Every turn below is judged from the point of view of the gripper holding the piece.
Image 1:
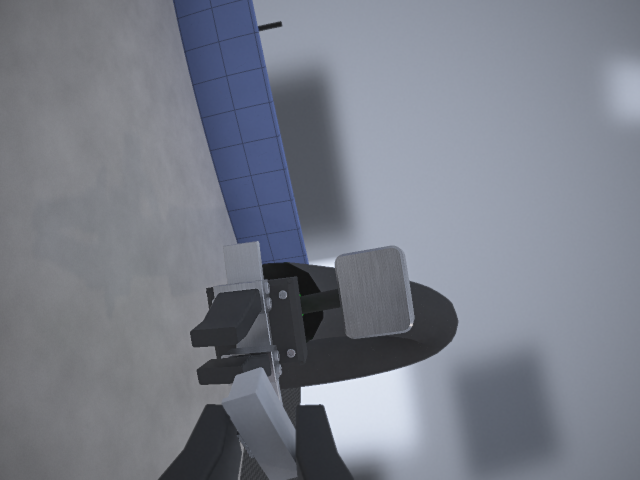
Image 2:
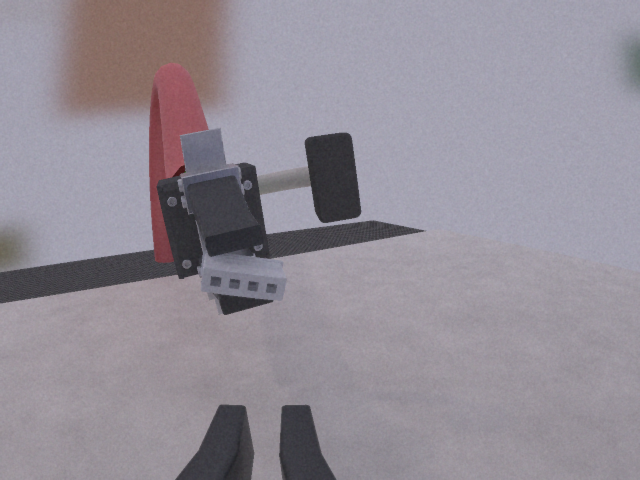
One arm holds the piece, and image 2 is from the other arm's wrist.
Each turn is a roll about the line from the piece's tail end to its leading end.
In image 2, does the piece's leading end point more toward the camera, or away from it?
toward

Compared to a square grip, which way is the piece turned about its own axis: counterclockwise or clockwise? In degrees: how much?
counterclockwise, 20.0°
